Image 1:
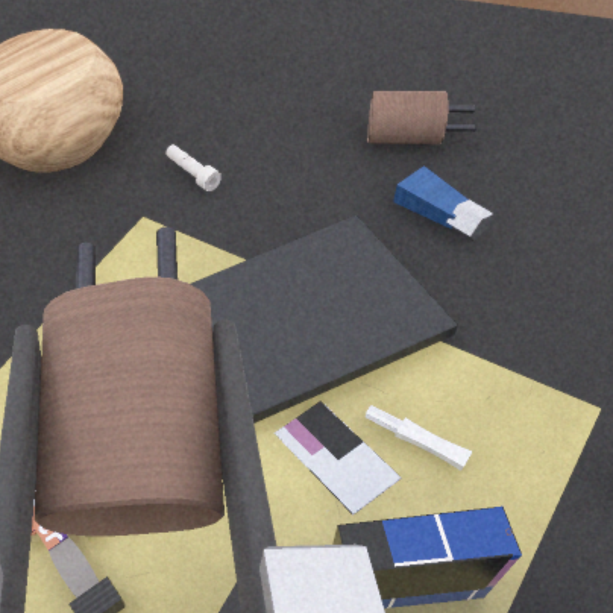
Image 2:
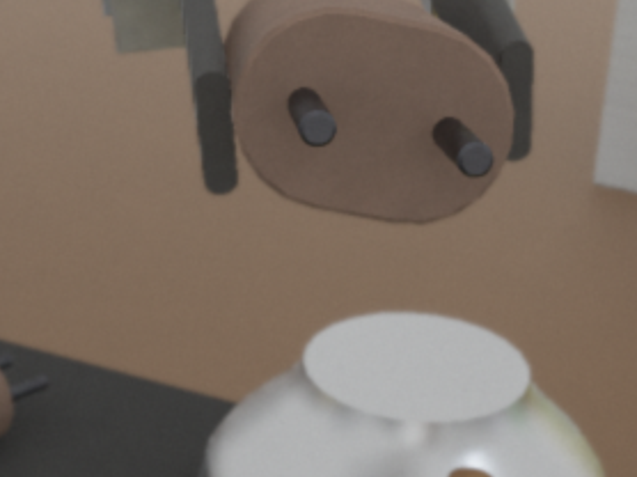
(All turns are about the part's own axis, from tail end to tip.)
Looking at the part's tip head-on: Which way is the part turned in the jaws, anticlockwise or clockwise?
Clockwise
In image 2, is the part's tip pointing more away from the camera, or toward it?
Toward
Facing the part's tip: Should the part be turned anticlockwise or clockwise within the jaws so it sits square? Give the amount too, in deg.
Anticlockwise, 17°
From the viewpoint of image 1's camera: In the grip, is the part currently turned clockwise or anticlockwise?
Anticlockwise
